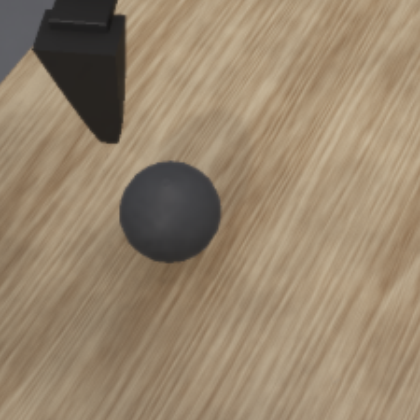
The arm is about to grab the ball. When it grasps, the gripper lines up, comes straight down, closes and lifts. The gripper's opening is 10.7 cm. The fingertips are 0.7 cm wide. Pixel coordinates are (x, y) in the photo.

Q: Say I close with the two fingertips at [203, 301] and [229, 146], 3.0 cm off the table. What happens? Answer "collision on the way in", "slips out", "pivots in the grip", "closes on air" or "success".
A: slips out
